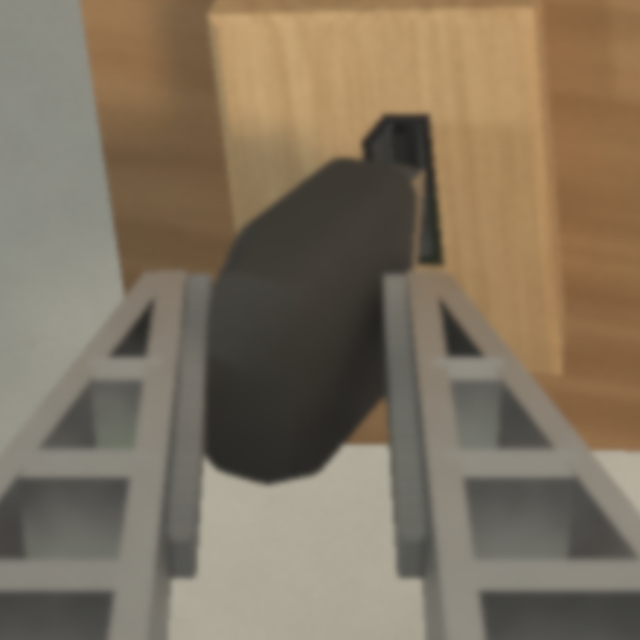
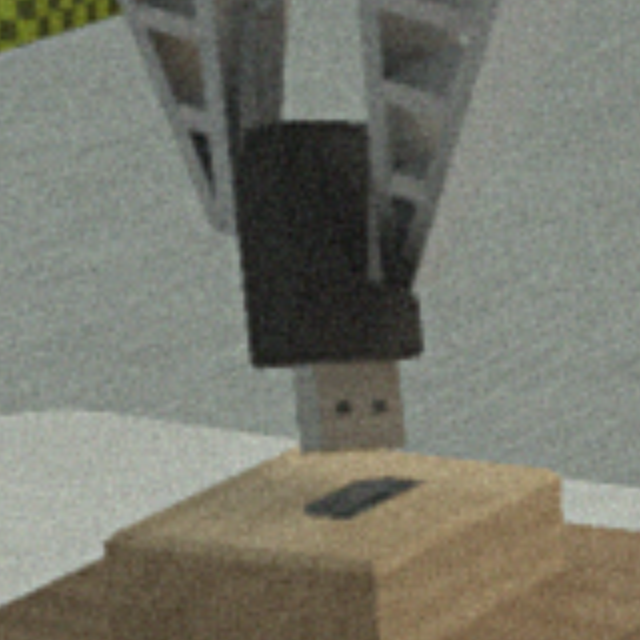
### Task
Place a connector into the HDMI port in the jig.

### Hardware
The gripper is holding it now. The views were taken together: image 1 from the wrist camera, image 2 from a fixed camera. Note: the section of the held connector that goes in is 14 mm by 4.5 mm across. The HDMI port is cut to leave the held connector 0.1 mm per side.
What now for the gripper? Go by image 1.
Swing the connector's tail end 14.9 deg right and 9.2 deg to the far side, pivoting on its tip. Twist it 6.9 deg counterclockwise, as seen from its tail end. Move the connector 0.5 mm left and 1.7 mm to the near side. Then guide it straight in.
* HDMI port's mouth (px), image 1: (401, 190)
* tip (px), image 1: (396, 237)
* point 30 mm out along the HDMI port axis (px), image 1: (357, 386)
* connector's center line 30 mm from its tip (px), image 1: (266, 363)
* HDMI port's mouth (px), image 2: (358, 497)
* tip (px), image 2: (347, 451)
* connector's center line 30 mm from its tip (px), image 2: (317, 156)
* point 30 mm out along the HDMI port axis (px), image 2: (348, 207)
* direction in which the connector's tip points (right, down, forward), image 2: [0.10, 0.99, -0.04]
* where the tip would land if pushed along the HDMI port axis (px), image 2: (349, 501)
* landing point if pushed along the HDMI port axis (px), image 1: (403, 207)
